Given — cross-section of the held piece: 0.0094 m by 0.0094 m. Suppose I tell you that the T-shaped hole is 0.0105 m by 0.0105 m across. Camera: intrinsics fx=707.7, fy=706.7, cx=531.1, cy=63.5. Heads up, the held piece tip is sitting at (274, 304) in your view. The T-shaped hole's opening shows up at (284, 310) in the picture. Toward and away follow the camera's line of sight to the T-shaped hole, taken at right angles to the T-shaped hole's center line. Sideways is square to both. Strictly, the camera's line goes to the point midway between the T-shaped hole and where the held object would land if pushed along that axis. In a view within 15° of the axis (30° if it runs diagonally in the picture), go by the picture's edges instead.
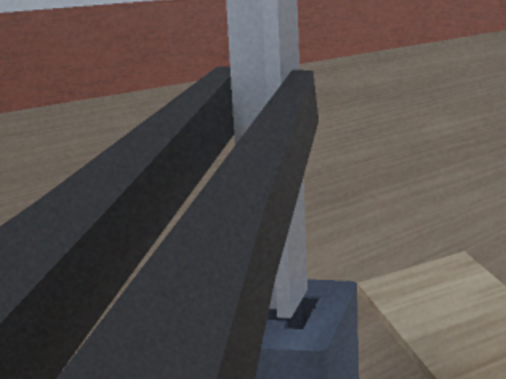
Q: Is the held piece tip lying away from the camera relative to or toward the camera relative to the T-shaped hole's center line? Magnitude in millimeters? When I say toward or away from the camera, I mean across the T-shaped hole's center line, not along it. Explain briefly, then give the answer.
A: Tip at (274, 304), T-shaped hole at (284, 310)
Gap along the axis ≈ 3.9 mm
Pushed straight in, it lands at (275, 322)
Its miss has a component of 10.3 px toward the camera
Scale that way ≈ 2.93 px/mm
Offset = 10.3 / 2.93 = 3.5 mm
Answer: 3.5 mm toward
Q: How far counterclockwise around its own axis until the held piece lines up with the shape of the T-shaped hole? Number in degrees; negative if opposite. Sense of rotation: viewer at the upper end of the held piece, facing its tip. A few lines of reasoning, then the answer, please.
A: Across its tip, its midline runs from (252, 303) to (297, 305)
Matched to the T-shaped hole, that would run from (252, 303) to (297, 305)
So it's rolled about 0°
Answer: 0
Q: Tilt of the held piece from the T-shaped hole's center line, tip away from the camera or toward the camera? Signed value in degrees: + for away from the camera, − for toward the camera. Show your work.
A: If it were straight, the held piece would be seen about 59° from end-on
It's seen about 58° from end-on
Its upper end leans 59 - 58 = 1° toward the camera, so its tip points away from the camera
Answer: 1
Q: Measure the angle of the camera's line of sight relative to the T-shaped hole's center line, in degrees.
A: 58
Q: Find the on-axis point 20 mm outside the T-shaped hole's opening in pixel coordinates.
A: (279, 216)
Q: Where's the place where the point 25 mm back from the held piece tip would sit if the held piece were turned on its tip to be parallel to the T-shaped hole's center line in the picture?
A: (268, 180)
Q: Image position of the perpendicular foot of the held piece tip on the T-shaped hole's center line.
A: (283, 292)
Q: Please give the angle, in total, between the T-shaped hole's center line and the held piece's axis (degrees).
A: 0
